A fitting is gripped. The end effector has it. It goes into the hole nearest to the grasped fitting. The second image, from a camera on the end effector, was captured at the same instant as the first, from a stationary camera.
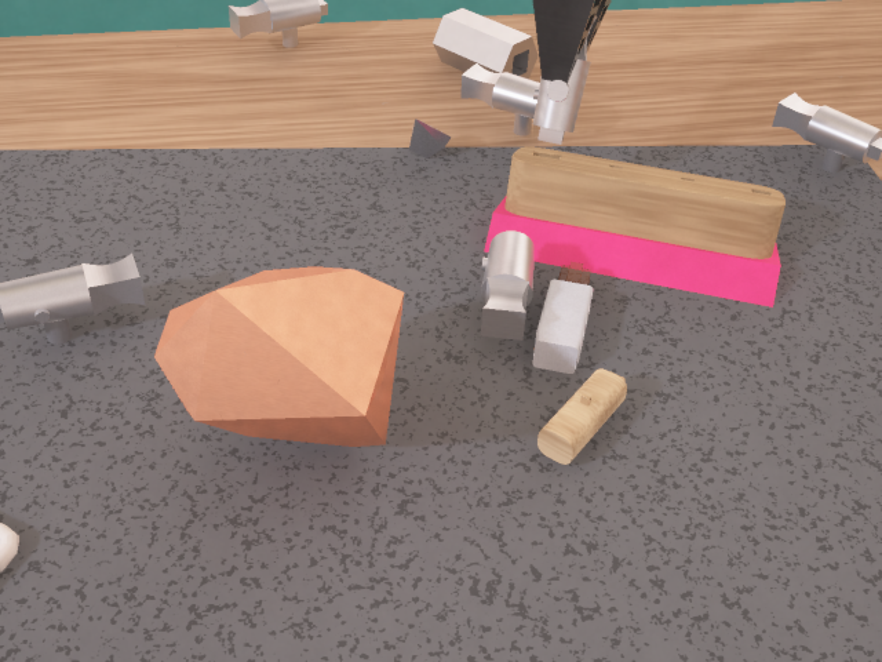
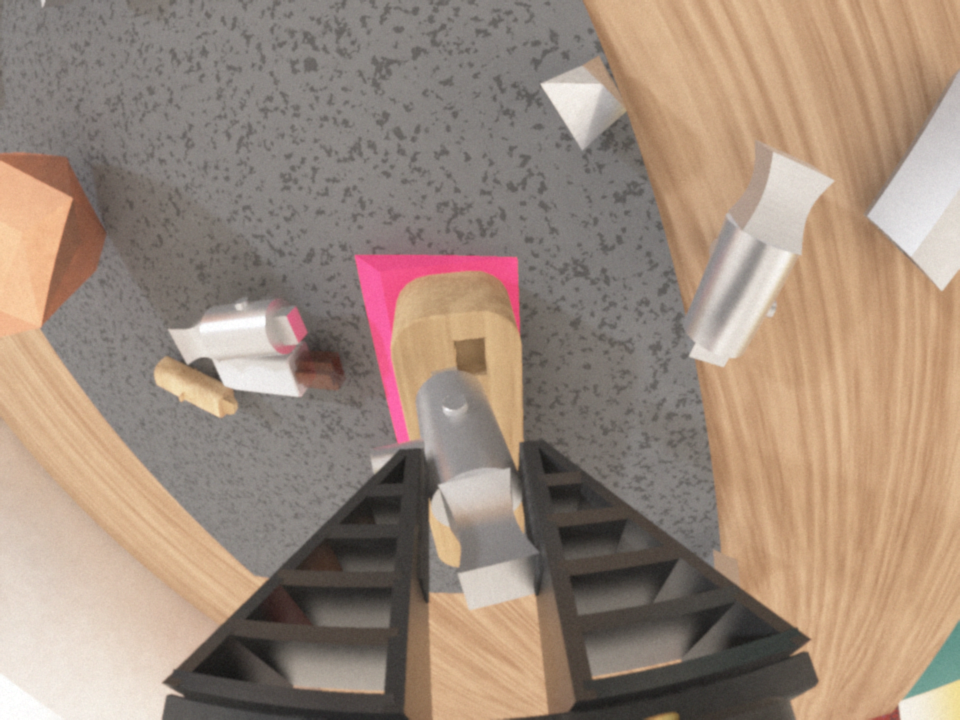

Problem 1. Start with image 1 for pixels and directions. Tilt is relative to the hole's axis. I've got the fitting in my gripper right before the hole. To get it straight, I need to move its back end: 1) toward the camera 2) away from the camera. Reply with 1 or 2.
1

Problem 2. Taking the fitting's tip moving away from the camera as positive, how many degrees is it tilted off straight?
-8°

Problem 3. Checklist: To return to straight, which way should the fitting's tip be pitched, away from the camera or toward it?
The tip should be pitched 8° away from the camera.

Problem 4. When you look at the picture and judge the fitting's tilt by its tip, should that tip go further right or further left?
The tip should go further right.

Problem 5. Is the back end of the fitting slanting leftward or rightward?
It slants rightward.

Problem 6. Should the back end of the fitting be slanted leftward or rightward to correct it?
It should be slanted leftward.

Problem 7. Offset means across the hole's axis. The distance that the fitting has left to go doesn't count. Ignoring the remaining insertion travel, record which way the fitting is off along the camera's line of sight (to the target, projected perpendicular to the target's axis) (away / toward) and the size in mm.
Toward, 6.6 mm
